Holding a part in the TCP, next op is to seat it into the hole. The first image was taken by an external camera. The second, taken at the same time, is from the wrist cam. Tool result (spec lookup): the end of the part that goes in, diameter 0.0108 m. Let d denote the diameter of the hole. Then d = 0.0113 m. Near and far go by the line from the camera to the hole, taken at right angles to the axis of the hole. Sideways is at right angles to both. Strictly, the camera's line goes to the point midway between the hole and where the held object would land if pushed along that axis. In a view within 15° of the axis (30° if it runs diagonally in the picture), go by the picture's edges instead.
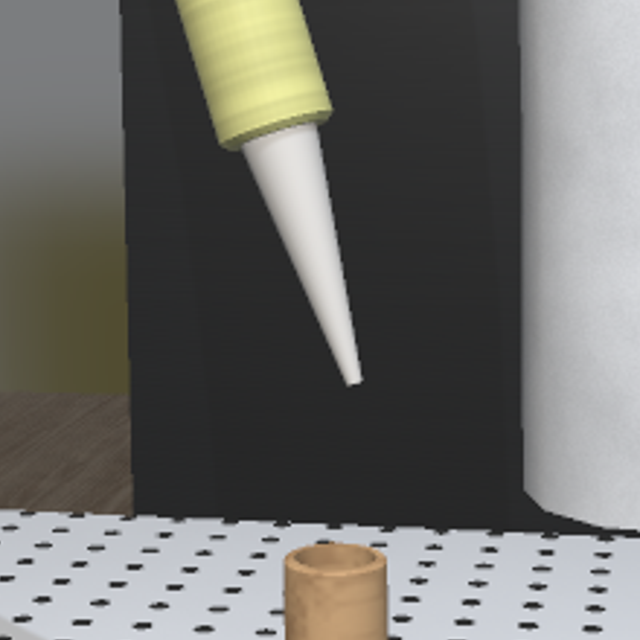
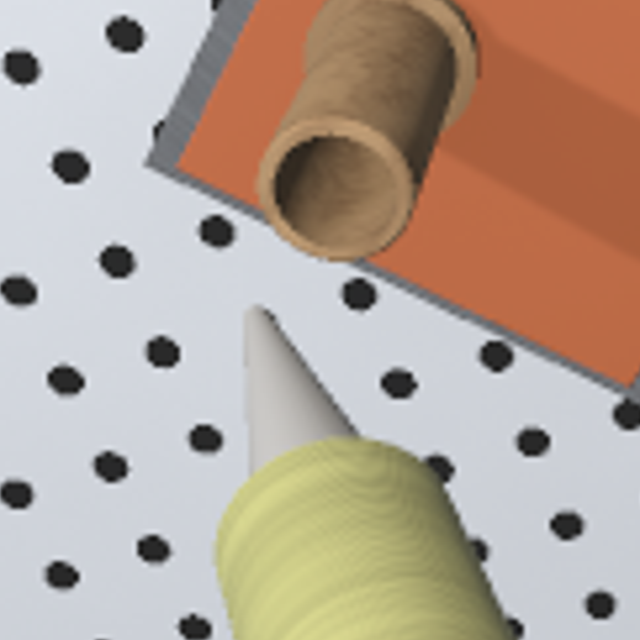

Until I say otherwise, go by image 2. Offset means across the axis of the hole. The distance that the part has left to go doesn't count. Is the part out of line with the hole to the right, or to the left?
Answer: left
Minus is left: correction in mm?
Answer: 1.9 mm
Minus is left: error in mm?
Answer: -1.9 mm
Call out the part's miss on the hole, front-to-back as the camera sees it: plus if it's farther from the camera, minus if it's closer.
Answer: +2.2 mm
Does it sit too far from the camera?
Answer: Yes.
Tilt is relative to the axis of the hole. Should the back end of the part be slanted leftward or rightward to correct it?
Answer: It should be slanted leftward.
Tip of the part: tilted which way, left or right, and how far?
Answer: 18° to the left
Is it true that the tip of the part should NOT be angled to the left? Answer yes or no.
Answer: yes
